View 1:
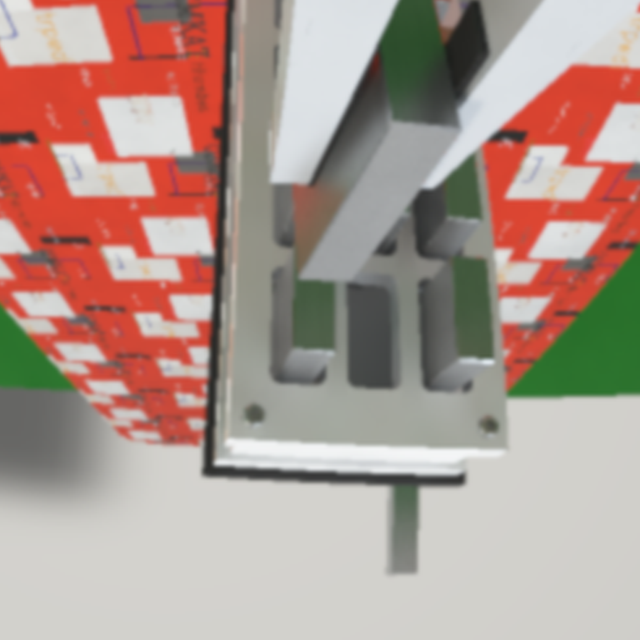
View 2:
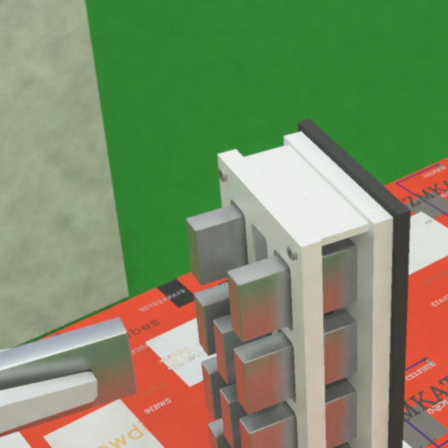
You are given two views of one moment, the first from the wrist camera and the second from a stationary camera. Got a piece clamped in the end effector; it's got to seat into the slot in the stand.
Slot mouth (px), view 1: [373, 329]
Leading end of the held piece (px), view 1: [319, 211]
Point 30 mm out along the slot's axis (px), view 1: [412, 281]
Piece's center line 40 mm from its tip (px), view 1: [398, 66]
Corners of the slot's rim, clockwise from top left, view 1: [346, 271], [398, 275], [401, 390], [347, 387]
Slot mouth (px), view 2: [260, 263]
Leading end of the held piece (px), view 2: [129, 355]
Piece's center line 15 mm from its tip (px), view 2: [82, 369]
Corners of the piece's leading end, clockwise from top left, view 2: [119, 316], [127, 331], [138, 394], [130, 377]
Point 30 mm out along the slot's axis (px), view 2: [182, 289]
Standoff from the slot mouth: 58 mm
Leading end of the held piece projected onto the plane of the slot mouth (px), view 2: [292, 299]
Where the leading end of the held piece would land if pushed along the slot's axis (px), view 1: [268, 326]
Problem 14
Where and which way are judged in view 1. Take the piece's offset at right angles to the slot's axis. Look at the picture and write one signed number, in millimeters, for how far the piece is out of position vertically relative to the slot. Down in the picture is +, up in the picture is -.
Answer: -1 mm
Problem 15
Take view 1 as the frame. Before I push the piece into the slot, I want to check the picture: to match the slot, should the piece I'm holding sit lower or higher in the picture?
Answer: lower
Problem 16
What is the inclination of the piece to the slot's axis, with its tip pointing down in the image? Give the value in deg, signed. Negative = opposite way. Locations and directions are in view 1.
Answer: 0
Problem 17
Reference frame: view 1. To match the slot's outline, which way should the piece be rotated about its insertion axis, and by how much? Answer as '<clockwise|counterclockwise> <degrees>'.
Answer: clockwise 3
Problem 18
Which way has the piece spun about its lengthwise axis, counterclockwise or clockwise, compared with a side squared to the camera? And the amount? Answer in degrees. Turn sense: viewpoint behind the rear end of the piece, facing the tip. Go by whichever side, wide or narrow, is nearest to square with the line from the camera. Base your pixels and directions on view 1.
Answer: Counterclockwise, 29 deg
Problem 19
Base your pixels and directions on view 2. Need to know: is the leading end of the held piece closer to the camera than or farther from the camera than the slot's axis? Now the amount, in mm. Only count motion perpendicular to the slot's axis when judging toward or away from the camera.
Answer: Closer, 20 mm
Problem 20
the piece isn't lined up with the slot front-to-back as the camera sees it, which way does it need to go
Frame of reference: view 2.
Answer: back, away from the camera
